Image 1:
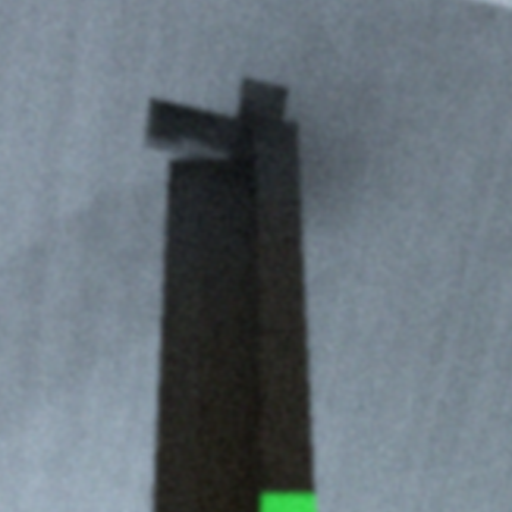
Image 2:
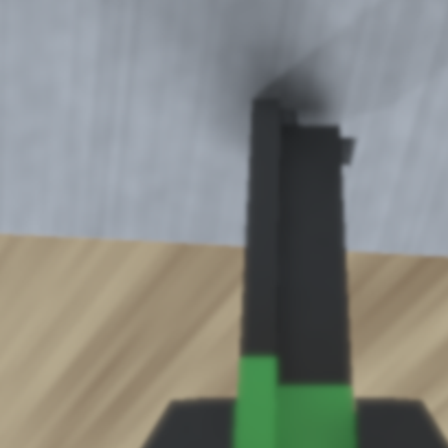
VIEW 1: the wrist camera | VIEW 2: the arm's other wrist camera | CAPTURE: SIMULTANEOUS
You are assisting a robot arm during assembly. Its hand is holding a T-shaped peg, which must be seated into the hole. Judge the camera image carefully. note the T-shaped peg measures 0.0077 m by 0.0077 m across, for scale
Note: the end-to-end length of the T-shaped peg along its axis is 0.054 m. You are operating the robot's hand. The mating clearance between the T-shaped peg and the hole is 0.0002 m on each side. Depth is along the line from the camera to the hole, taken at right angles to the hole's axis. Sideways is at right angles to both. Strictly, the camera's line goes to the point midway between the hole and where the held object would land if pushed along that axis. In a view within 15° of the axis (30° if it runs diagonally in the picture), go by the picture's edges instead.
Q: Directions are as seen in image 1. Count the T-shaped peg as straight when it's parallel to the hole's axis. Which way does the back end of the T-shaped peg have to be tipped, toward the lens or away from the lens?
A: Toward the lens
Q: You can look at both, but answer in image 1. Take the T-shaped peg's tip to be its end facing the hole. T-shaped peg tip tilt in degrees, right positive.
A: -10
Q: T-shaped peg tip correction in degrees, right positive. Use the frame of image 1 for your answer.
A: 10
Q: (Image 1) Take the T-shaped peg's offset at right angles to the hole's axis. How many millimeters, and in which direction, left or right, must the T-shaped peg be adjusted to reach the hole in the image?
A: 2.1 mm, left
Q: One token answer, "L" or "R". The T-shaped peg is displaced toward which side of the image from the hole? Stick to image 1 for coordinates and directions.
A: R
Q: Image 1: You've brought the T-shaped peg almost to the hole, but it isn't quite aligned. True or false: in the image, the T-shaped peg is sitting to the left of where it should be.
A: False
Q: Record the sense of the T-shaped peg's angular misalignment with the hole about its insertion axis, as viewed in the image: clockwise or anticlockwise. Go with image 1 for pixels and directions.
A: anticlockwise
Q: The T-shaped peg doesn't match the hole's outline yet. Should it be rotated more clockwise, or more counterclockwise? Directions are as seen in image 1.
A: It should be rotated more clockwise.
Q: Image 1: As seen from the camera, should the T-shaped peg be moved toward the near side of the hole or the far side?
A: near
